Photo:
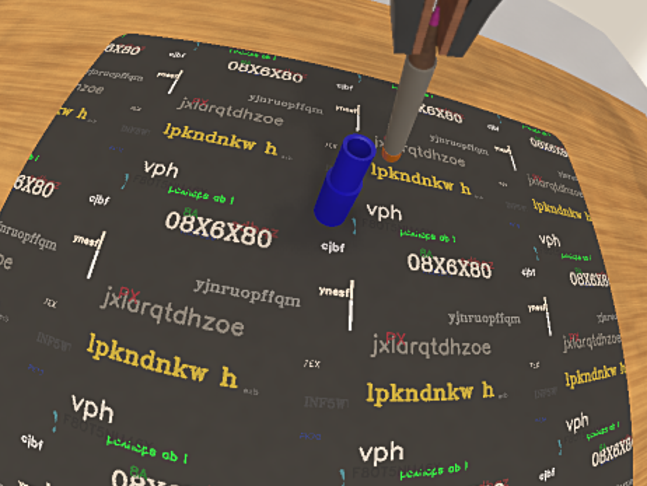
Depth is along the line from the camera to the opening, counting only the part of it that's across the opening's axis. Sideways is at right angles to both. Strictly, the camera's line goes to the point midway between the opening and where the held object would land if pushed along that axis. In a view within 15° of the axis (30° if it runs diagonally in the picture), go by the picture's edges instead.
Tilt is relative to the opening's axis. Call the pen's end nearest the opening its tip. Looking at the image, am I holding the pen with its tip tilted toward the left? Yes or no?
No

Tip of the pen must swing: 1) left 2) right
1

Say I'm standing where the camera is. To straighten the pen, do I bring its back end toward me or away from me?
Away

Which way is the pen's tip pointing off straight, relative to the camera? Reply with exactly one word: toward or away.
away

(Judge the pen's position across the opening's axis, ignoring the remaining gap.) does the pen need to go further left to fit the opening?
yes

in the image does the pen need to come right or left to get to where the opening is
left
